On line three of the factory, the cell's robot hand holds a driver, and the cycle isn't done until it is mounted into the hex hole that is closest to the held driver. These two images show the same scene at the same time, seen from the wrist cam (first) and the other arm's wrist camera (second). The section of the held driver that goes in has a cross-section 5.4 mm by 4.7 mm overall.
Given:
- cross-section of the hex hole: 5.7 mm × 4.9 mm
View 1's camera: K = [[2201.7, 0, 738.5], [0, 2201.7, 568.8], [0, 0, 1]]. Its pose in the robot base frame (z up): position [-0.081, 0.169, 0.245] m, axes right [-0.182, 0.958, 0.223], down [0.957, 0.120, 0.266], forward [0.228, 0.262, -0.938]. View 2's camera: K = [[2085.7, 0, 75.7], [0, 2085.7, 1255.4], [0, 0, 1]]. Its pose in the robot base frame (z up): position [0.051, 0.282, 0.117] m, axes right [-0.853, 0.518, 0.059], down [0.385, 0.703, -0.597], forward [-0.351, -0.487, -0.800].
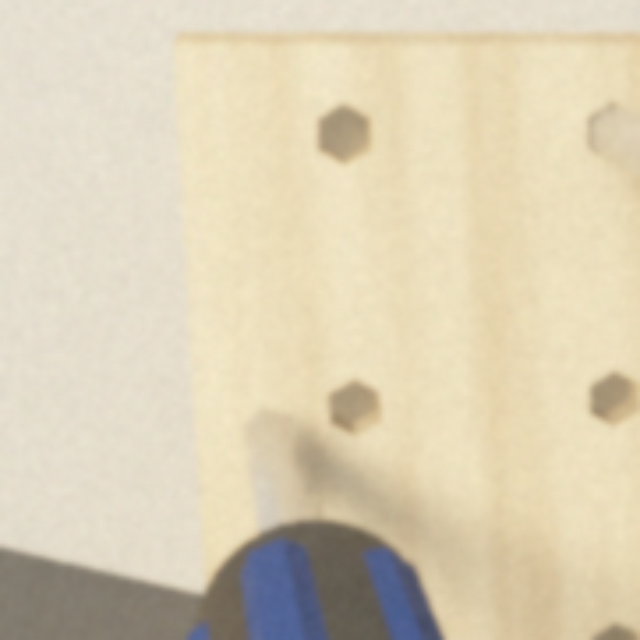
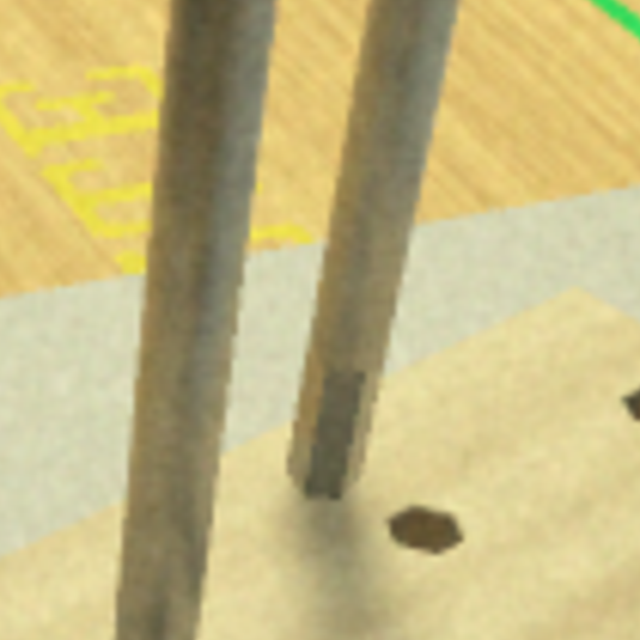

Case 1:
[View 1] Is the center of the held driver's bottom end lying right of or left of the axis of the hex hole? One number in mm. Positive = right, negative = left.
-8.3
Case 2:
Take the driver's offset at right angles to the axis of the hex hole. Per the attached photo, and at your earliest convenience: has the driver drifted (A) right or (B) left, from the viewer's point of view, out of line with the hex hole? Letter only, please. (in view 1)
B
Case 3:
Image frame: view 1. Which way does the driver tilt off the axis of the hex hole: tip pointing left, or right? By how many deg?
1.3° left
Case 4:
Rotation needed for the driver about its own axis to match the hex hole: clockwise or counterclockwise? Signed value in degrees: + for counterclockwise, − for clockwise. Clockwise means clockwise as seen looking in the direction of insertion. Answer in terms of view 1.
-14.0
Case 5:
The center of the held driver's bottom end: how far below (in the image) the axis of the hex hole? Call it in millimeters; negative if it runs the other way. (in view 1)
1.9
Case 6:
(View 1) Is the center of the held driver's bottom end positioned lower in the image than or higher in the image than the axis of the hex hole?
Lower
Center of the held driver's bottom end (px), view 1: [269, 432]
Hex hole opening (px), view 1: [355, 408]
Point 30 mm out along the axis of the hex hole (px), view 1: [377, 479]
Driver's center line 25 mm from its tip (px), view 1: [283, 493]
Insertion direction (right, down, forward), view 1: [-0.22, -0.27, 0.94]
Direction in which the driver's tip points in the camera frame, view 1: [-0.25, -0.26, 0.93]
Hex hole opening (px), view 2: [425, 528]
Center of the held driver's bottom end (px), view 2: [321, 480]
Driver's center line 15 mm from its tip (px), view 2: [360, 278]
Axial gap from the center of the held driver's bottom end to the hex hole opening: 0.2 mm
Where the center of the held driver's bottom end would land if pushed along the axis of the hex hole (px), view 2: [321, 483]
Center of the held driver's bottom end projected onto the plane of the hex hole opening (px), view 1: [269, 432]
